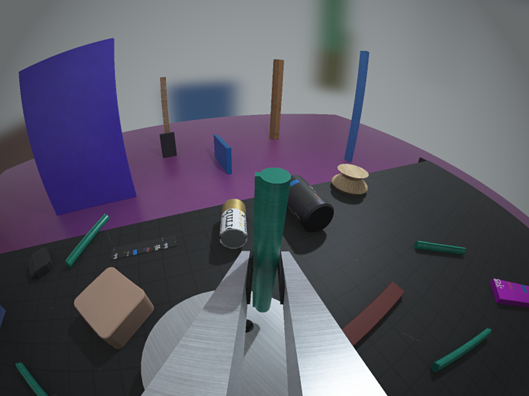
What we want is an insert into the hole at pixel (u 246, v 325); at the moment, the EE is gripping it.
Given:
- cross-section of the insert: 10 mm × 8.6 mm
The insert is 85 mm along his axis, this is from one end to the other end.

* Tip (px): (262, 305)
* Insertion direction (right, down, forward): [-0.04, 0.84, 0.54]
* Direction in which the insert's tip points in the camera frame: [-0.05, 0.79, 0.60]
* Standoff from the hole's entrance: 10 mm
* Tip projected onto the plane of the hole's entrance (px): (262, 313)
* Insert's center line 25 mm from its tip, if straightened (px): (264, 281)
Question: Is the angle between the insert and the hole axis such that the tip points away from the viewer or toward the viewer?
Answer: Away
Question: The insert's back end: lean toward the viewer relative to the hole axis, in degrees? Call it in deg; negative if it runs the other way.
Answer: +4.8
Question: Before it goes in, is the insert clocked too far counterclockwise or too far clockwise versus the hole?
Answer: clockwise
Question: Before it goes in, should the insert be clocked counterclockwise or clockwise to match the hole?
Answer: counterclockwise
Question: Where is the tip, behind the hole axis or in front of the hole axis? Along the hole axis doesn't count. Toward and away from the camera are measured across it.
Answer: Behind
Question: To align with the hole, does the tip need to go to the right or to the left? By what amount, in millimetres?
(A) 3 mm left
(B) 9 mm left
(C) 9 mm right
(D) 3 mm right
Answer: B
